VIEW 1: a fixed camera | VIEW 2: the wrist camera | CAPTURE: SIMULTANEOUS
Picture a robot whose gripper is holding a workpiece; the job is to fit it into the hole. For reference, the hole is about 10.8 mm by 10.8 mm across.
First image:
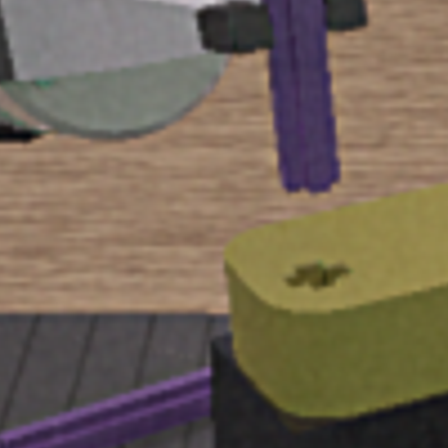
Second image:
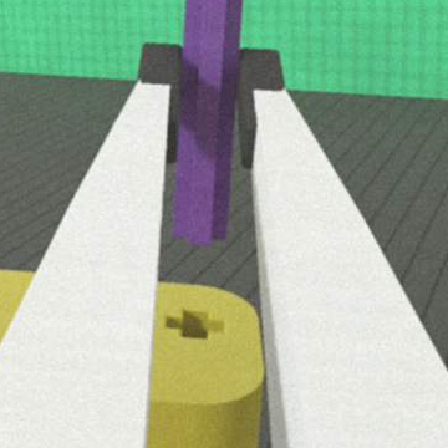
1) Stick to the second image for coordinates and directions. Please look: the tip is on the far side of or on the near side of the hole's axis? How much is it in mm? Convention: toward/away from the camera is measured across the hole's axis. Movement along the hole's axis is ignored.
far side, 0.6 mm

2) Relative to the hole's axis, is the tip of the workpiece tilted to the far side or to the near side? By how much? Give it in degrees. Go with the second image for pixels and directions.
0 deg
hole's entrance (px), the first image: (317, 274)
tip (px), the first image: (311, 185)
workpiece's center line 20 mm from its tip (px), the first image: (299, 75)
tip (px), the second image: (198, 236)
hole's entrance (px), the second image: (195, 322)
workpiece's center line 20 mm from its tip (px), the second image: (205, 130)
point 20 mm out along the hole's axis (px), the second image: (201, 222)
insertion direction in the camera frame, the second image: [-0.04, 0.97, 0.23]
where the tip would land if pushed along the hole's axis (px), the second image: (193, 320)
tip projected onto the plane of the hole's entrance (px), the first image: (320, 275)
